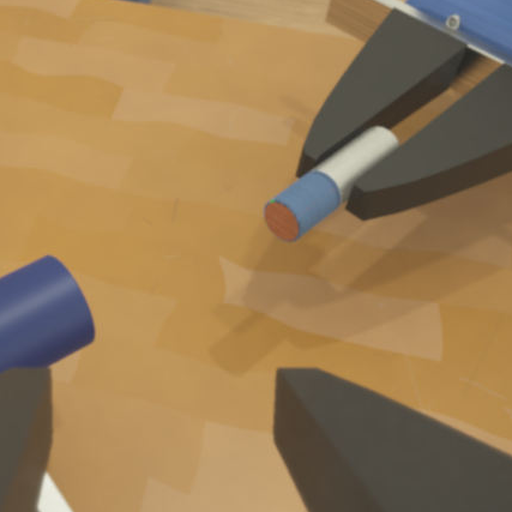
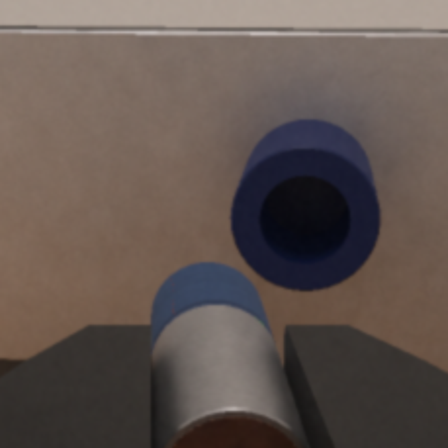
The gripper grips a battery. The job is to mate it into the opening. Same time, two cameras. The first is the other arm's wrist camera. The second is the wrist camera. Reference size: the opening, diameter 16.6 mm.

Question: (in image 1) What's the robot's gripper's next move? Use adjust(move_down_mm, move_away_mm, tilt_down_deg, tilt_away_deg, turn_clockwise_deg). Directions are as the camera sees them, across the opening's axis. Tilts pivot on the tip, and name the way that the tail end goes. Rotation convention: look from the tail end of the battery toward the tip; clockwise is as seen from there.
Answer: adjust(-8.2, 8.0, 7, -4, 0)

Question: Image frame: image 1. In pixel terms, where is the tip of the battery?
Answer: (281, 221)

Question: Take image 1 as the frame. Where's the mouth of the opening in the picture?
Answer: (69, 299)

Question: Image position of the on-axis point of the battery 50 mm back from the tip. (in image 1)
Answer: (381, 146)

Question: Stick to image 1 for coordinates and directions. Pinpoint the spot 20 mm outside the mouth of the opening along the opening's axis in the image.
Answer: (129, 268)

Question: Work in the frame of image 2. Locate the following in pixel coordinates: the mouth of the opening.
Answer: (304, 220)

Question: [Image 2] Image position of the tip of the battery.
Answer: (207, 315)

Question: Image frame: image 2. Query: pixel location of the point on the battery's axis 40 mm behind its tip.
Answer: (226, 441)

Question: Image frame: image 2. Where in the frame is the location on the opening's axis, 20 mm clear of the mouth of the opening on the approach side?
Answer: (302, 246)

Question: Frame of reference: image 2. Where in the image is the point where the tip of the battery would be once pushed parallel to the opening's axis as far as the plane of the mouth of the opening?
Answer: (243, 206)

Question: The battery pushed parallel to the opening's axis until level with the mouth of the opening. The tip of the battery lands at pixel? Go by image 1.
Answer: (91, 322)
